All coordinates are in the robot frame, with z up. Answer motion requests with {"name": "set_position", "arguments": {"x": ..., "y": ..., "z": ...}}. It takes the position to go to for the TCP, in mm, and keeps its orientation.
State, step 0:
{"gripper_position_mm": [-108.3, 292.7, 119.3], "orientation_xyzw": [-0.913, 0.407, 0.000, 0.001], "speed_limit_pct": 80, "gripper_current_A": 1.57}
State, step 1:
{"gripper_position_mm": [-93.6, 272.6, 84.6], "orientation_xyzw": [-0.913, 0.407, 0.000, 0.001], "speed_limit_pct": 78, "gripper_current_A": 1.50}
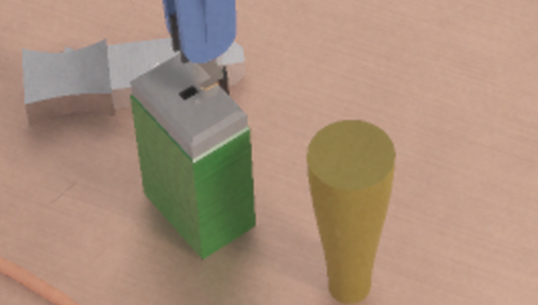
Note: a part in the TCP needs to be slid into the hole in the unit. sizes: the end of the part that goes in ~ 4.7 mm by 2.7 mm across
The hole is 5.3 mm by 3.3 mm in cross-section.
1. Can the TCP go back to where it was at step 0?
{"name": "set_position", "arguments": {"x": -108.3, "y": 292.7, "z": 119.3}}
